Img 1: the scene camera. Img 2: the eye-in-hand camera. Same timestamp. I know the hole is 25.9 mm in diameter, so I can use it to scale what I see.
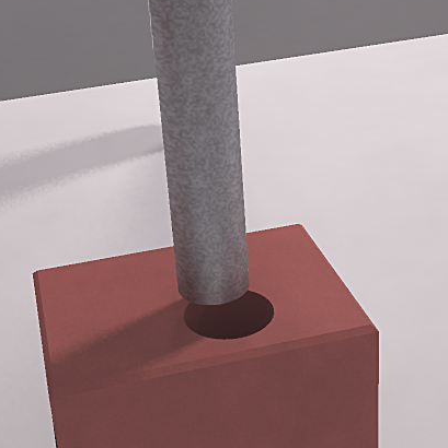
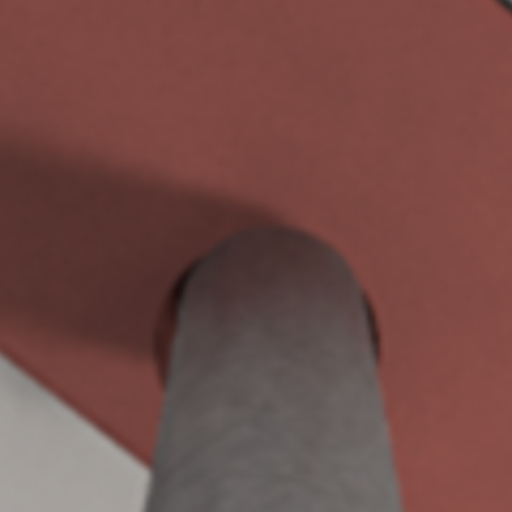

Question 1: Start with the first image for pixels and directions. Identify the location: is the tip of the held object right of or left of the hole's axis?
Left
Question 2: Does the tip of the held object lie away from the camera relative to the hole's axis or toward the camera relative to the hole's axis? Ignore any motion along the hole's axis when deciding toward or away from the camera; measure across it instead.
Away
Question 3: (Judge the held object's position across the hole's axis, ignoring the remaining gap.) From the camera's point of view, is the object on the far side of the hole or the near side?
The far side
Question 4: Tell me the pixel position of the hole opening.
(228, 313)
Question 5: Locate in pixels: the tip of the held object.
(213, 285)
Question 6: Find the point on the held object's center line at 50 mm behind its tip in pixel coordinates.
(200, 123)
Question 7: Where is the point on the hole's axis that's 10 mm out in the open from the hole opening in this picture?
(226, 283)
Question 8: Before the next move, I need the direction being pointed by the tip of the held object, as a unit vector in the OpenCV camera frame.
[0.07, 0.90, 0.42]
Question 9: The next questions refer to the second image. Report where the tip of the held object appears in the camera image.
(273, 317)
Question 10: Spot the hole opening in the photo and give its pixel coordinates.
(266, 349)
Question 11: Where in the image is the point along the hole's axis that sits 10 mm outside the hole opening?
(266, 370)
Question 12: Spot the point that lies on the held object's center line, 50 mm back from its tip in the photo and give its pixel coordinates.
(273, 441)
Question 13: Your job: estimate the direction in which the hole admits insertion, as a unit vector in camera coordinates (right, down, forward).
[0.00, -0.32, 0.95]
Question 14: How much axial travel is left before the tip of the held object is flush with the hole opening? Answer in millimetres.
7.2 mm
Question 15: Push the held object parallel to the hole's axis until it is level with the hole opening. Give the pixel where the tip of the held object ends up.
(273, 303)
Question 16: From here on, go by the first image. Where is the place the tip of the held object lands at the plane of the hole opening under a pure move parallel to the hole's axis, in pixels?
(215, 306)
